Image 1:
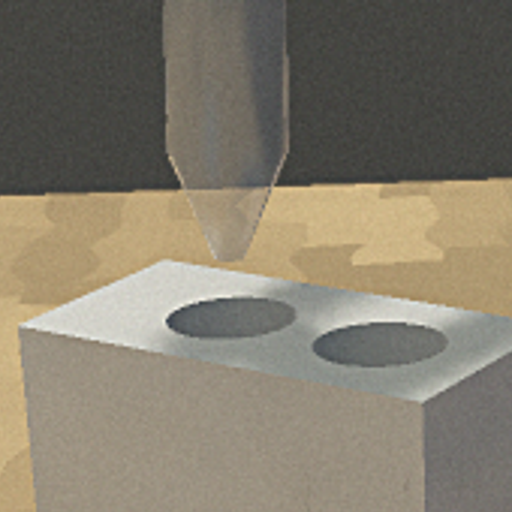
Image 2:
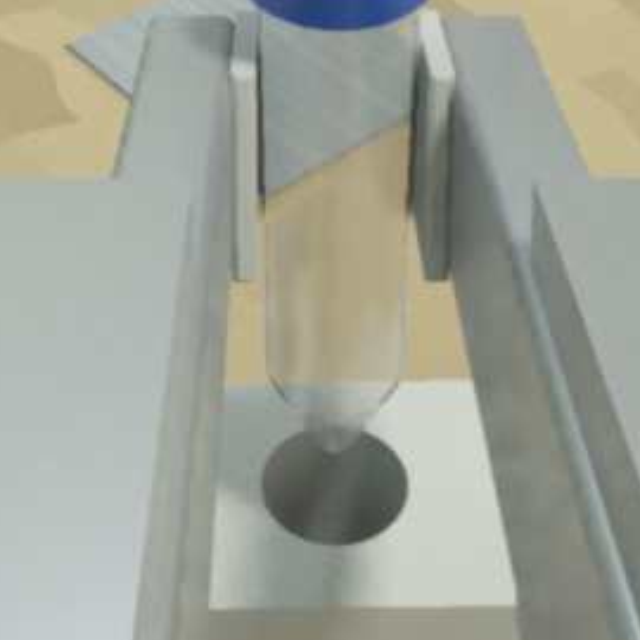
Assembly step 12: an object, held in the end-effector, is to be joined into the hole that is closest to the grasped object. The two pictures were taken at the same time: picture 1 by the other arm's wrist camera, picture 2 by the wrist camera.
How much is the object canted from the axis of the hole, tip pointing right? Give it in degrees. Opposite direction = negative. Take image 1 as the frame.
-3

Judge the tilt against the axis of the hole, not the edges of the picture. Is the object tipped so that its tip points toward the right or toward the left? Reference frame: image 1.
Its tip points toward the left.

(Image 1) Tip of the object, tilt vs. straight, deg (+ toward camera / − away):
2°

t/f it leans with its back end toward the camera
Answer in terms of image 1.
false
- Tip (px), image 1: [229, 257]
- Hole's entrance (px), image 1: [231, 317]
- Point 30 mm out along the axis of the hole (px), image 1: [214, 39]
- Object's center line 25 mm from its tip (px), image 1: [225, 20]
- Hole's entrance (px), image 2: [334, 483]
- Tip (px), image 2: [334, 438]
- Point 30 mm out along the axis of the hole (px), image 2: [340, 257]
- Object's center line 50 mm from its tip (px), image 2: [338, 30]
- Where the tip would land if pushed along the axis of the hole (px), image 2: [333, 484]
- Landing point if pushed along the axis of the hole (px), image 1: [233, 317]
